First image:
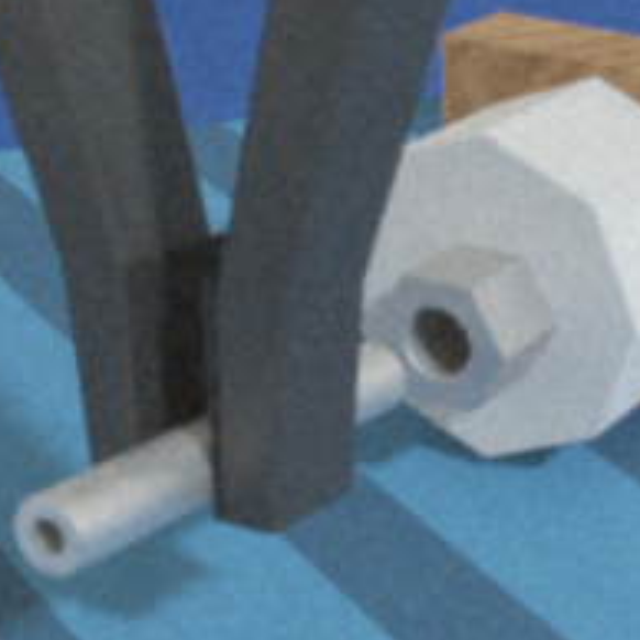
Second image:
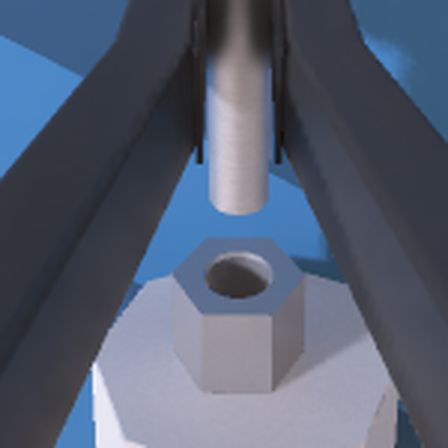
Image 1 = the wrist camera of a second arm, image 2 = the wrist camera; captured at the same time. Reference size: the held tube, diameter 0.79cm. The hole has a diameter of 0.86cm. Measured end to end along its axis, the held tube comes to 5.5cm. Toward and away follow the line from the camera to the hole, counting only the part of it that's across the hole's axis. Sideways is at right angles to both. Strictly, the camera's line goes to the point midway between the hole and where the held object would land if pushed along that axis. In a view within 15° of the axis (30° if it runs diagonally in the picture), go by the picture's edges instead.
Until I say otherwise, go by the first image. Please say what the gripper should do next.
Swing the held tube's back end 3° down in the image and 3° away from the camera, pivoting on its leading end. Move the held tube 0.6 mm down in the image. Then push it straight in.
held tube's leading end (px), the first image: (374, 376)
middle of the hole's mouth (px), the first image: (437, 344)
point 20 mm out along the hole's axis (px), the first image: (343, 402)
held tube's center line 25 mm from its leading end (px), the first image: (242, 441)
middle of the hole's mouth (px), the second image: (238, 274)
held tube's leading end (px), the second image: (238, 194)
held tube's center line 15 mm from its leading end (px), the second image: (238, 99)
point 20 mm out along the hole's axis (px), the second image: (238, 148)
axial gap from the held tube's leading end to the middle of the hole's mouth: 13.4 mm
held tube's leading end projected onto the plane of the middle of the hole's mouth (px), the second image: (238, 277)
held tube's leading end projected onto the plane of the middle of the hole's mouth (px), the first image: (436, 338)

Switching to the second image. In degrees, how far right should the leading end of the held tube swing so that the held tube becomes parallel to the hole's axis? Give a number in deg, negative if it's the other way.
0
